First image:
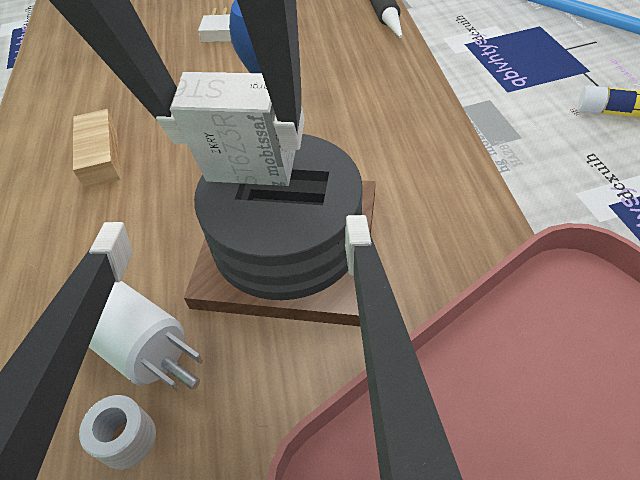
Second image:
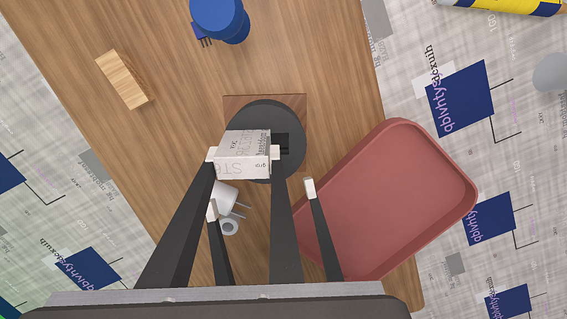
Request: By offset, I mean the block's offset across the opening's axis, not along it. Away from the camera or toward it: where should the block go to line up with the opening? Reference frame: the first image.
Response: Toward it

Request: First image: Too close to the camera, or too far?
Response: Too far.

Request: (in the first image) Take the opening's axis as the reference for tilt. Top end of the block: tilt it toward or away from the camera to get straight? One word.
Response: away

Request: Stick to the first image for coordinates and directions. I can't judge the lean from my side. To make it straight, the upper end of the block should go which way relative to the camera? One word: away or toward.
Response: away

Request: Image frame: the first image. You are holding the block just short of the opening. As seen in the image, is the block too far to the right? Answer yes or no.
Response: No

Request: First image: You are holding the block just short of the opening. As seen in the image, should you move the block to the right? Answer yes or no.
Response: Yes

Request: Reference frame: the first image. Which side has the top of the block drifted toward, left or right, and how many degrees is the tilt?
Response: Left, 4°

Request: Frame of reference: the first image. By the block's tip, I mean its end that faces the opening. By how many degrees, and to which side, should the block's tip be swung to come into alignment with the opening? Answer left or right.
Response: 4 degrees, left

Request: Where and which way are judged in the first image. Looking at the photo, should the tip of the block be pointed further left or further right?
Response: It should be pointed further left.
